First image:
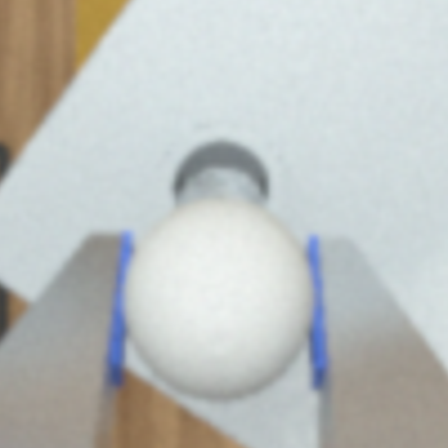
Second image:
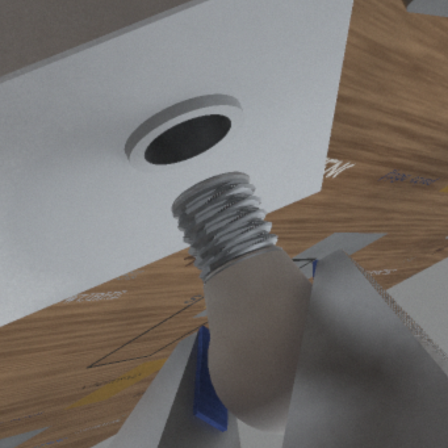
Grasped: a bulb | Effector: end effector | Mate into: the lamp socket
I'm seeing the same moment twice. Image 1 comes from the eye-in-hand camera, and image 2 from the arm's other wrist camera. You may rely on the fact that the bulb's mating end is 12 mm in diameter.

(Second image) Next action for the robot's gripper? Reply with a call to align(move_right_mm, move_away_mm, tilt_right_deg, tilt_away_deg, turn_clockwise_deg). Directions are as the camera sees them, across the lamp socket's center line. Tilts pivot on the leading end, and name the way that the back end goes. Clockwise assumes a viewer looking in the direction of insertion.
align(0.2, 0.2, 0, 0, 0)
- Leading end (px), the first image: (221,210)
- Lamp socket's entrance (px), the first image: (221,187)
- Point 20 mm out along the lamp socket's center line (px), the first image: (219,244)
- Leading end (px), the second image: (209,192)
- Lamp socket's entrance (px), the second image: (188,140)
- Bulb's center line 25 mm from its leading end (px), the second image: (284,360)
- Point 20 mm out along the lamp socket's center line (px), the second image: (245,269)
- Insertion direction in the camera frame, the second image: [-0.40, -0.90, 0.19]
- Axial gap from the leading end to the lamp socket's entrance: 8 mm
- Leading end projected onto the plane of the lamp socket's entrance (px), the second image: (186,140)
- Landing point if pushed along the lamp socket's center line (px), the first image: (221,189)
